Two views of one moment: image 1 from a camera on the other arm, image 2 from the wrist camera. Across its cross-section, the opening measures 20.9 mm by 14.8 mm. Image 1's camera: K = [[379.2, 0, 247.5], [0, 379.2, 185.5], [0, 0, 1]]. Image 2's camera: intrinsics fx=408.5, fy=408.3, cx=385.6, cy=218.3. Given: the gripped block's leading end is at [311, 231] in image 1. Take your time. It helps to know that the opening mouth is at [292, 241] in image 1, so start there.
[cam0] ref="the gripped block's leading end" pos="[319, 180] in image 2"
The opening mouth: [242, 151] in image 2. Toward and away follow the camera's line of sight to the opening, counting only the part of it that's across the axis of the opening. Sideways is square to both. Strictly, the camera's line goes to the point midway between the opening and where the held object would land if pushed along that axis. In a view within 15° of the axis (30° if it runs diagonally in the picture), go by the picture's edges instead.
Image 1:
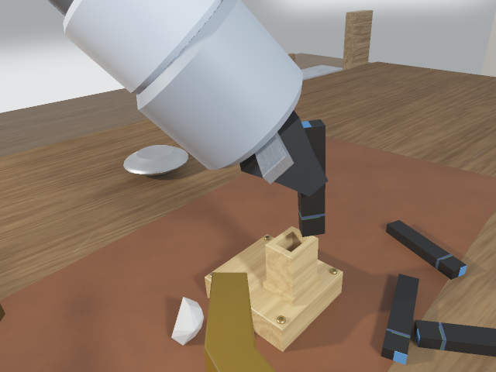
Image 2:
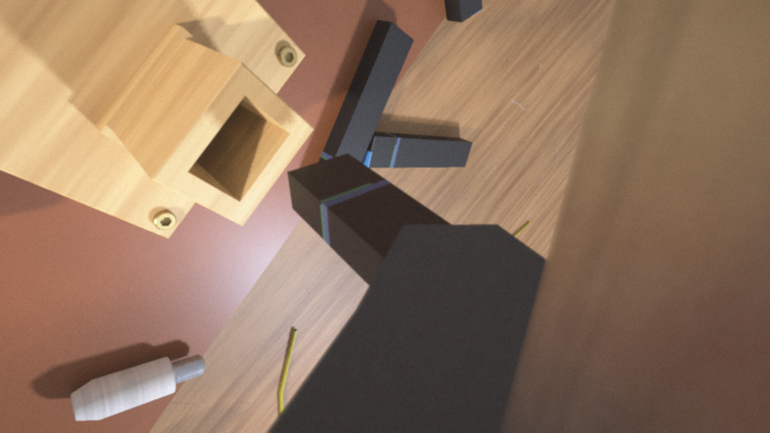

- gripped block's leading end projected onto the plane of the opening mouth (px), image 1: [311, 245]
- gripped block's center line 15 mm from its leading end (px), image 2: [354, 208]

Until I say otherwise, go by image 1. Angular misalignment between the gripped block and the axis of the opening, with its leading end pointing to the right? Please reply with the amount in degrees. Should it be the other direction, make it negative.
3

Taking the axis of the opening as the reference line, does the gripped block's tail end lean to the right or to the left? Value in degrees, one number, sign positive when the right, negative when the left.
-3
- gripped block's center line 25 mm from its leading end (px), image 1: [311, 201]
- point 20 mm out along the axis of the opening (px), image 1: [292, 218]
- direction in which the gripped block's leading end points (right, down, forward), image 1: [0.10, 0.85, 0.52]
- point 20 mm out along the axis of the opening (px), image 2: [284, 182]
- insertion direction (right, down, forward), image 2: [-0.65, -0.42, 0.64]

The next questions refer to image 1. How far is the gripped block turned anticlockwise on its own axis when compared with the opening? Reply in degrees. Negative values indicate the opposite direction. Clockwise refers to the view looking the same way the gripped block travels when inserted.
-40

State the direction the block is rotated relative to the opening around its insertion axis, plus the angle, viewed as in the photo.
clockwise, 40°

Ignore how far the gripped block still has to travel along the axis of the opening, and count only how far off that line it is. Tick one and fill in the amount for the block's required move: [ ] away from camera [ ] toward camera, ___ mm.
Away from camera, 4 mm

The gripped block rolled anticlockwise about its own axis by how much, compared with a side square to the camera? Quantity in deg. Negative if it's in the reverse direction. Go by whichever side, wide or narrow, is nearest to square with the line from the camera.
14
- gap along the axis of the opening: 0.012 m
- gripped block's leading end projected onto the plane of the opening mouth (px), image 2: [294, 163]

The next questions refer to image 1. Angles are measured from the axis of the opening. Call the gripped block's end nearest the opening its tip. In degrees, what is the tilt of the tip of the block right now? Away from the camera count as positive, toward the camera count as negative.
+3°

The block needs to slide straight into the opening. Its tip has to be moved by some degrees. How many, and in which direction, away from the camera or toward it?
3 degrees, toward the camera.
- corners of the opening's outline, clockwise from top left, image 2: [245, 95], [290, 133], [239, 202], [187, 172]
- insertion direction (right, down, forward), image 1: [0.05, 0.88, 0.47]

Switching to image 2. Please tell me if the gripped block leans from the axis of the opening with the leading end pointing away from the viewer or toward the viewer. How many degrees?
0°

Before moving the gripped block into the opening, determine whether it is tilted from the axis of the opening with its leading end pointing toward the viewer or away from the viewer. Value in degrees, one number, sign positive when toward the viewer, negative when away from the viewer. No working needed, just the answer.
0
